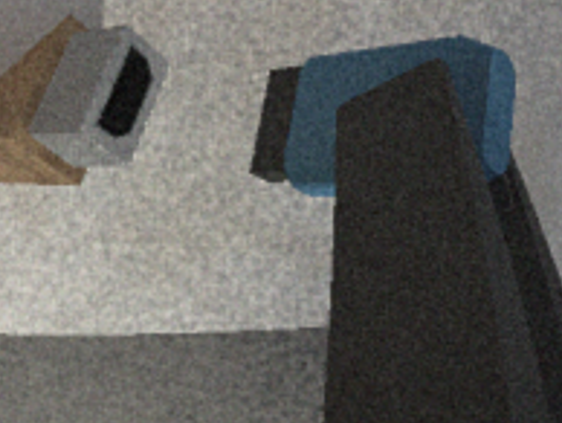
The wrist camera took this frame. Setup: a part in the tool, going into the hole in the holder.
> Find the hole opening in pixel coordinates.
(127, 95)
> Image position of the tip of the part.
(273, 128)
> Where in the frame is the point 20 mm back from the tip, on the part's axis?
(368, 121)
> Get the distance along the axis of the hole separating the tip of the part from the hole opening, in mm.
37.8
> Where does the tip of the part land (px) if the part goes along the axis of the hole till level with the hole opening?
(126, 134)
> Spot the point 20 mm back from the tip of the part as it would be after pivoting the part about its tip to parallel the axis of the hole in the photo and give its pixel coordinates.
(371, 123)
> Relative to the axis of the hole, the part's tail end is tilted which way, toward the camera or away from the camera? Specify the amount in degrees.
2 degrees toward
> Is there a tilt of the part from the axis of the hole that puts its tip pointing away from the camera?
Yes
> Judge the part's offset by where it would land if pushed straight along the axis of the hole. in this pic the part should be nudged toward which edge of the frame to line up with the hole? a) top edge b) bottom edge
a
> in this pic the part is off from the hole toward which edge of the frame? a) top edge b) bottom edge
b
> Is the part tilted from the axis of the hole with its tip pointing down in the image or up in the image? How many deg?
1 degree down
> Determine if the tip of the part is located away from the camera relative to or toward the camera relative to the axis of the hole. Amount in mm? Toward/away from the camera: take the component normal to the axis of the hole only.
1.0 mm toward
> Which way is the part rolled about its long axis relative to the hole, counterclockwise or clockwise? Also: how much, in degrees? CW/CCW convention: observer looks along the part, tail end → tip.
10 degrees counterclockwise
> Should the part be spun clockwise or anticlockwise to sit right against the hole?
clockwise
